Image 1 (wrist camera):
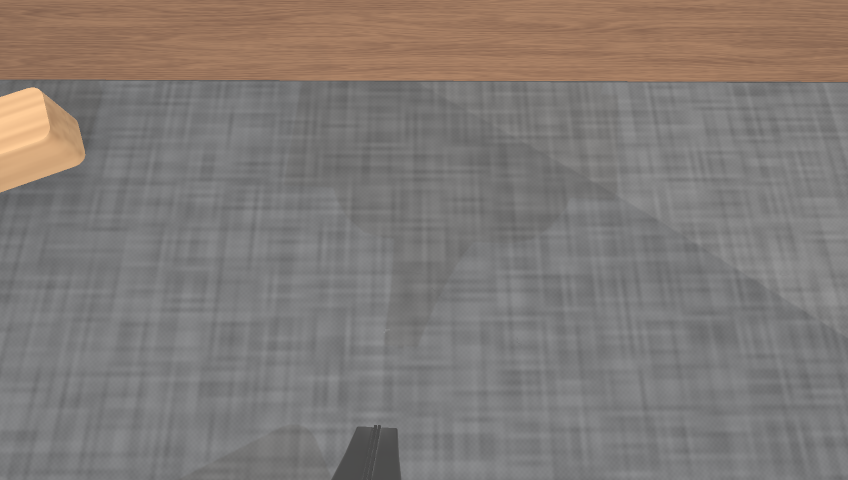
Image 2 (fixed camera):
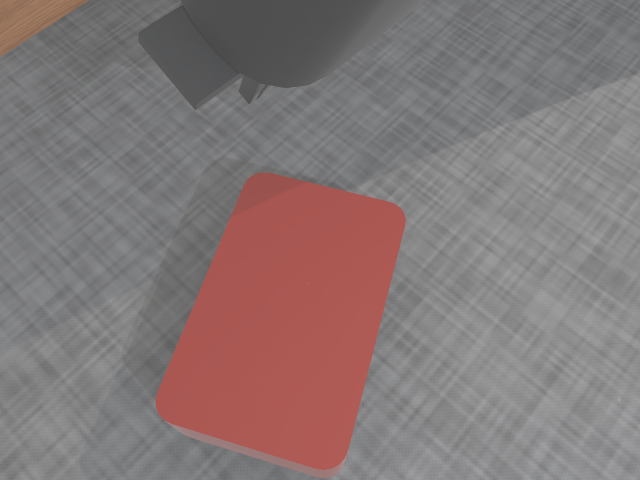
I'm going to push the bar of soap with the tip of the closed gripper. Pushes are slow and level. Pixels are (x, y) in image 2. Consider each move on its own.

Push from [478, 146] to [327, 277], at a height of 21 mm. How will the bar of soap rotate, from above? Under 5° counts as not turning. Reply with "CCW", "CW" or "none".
none

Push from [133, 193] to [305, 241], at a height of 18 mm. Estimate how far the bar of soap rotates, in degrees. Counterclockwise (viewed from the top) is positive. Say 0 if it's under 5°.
-30

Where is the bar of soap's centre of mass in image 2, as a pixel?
[292, 316]

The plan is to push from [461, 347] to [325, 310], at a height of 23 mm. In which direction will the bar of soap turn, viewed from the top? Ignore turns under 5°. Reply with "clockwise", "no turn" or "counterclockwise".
no turn

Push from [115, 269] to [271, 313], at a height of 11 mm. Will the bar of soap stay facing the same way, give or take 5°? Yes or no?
Yes

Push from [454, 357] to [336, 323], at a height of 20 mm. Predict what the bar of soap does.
It slides along with almost no turn.
